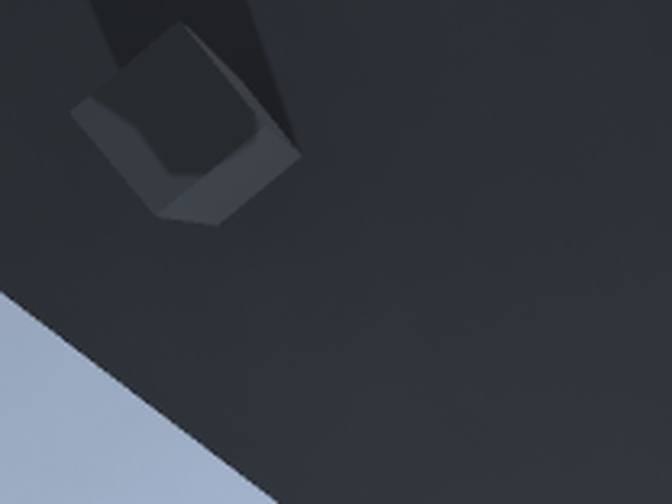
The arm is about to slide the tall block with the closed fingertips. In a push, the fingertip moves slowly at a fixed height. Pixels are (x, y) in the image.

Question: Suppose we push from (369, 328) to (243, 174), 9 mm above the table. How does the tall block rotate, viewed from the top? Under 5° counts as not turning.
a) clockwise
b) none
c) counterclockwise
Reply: b
